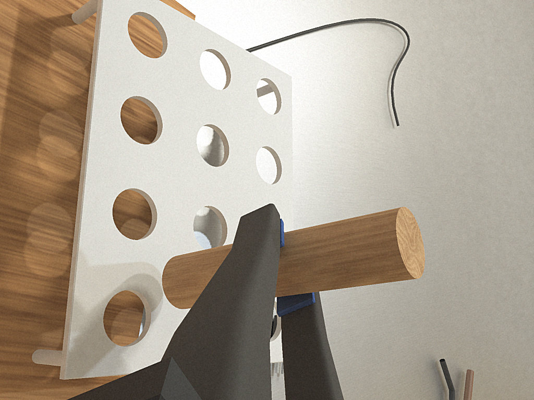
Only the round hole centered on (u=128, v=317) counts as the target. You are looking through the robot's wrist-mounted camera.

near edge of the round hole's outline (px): (103, 319)
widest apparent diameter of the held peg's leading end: 54 px
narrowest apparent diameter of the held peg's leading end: 38 px
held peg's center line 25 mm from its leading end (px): (235, 272)
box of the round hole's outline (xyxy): [103, 289, 151, 346]
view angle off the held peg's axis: 45°
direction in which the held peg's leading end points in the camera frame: [-0.80, 0.22, 0.55]

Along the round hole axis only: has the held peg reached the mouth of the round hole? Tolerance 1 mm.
no
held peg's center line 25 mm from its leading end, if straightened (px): (231, 277)
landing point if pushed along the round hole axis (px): (158, 283)

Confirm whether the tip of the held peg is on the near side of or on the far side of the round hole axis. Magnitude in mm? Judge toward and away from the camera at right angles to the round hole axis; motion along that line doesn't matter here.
13.3 mm to the far side

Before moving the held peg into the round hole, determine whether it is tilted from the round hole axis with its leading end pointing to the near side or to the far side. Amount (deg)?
6° to the near side

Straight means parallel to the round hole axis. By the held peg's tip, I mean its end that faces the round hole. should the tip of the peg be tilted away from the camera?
yes

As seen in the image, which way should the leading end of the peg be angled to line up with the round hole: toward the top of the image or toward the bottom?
top

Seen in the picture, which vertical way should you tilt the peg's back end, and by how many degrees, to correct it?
Down, 4°
